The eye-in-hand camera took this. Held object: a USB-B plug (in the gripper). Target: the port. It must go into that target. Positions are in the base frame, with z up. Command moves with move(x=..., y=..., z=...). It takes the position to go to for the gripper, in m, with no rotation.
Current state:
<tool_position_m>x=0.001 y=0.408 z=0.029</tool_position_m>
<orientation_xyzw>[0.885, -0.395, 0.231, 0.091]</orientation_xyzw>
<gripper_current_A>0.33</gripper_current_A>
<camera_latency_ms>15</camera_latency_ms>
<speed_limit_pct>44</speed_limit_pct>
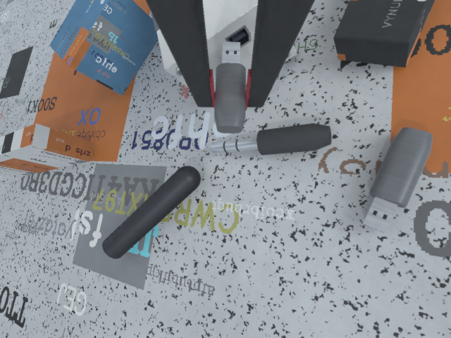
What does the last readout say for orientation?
[0.885, -0.395, 0.231, 0.091]
